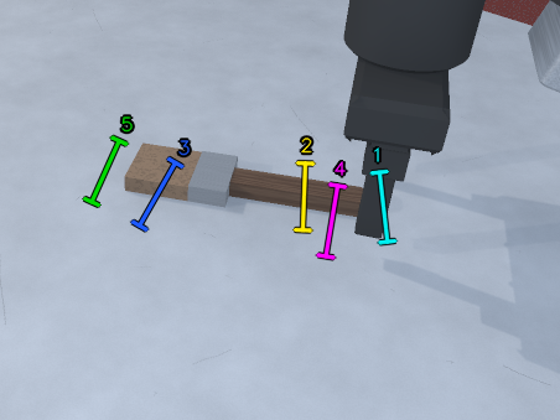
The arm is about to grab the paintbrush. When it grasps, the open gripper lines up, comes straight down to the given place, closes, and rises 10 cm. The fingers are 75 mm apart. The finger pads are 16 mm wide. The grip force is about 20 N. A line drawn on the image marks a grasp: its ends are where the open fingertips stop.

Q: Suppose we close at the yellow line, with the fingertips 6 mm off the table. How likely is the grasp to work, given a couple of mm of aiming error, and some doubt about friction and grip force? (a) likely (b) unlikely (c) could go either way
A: a
